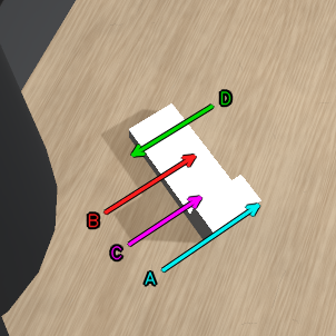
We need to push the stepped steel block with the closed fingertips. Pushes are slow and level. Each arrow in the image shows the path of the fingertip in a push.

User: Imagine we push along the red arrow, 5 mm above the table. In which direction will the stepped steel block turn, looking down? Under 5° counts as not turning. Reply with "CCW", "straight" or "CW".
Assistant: CW
